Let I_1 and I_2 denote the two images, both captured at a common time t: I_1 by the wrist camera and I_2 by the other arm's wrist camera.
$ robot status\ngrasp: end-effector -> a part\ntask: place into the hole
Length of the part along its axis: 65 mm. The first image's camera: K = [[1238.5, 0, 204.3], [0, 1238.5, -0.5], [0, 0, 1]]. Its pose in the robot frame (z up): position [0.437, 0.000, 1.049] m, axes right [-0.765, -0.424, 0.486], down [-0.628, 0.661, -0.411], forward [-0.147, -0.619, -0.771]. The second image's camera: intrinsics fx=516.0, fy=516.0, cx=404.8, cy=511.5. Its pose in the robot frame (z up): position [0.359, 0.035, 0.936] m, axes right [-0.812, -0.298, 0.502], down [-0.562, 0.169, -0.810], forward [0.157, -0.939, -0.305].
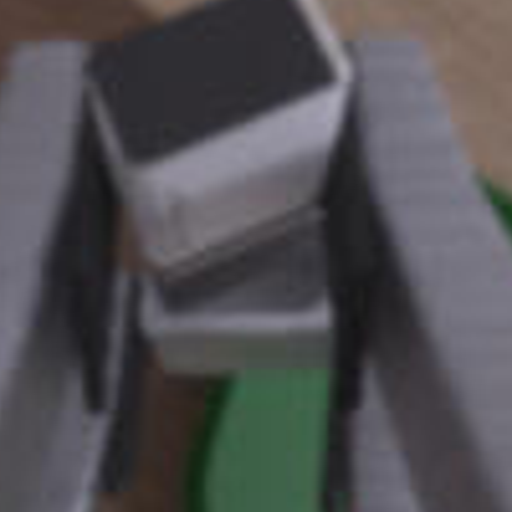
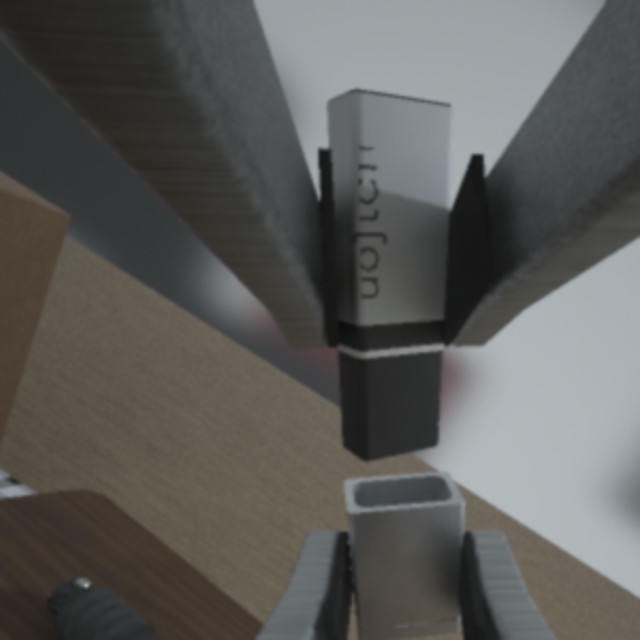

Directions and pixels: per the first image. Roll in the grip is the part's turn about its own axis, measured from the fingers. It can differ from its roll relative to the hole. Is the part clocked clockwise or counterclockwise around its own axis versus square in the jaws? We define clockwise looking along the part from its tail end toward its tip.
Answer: counterclockwise

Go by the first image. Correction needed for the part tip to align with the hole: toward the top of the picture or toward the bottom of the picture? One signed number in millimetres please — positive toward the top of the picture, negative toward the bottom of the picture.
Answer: +0.8

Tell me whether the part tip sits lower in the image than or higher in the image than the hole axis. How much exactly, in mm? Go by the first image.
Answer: 0.8 mm lower

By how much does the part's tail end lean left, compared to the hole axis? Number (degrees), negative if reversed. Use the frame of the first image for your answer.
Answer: -2

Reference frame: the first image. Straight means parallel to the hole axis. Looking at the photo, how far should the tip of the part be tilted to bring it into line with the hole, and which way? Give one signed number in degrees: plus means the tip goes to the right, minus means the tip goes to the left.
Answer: 2°

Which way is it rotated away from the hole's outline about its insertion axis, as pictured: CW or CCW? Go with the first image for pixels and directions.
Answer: CCW

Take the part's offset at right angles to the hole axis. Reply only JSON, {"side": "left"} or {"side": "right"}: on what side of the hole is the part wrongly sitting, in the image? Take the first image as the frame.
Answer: {"side": "left"}

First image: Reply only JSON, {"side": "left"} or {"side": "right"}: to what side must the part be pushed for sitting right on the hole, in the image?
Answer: {"side": "right"}

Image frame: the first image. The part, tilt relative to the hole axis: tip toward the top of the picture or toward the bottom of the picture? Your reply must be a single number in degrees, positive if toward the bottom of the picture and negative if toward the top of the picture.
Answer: 0
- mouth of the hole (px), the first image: (240, 261)
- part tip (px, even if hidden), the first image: (220, 246)
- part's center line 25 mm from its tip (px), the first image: (219, 194)
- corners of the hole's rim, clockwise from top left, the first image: (156, 212), (322, 207), (328, 313), (156, 317)
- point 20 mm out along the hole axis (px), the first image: (236, 225)
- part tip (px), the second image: (390, 446)
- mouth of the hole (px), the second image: (401, 490)
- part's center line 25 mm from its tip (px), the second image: (391, 336)
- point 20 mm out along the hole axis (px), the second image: (399, 413)
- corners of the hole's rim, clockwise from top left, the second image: (352, 482), (442, 474), (455, 500), (355, 508)
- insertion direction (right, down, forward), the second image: [0.02, 0.88, 0.47]
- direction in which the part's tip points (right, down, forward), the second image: [-0.01, 0.88, 0.47]
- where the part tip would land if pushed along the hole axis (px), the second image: (392, 492)
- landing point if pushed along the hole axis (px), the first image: (223, 267)
